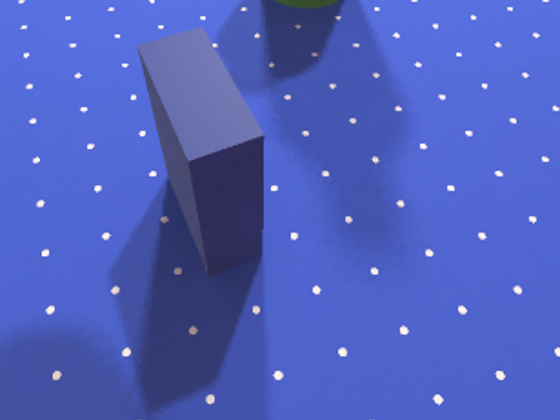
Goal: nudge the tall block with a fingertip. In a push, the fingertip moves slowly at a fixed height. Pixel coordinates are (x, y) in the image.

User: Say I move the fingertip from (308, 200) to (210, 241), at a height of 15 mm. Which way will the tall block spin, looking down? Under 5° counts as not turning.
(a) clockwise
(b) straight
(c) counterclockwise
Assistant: a
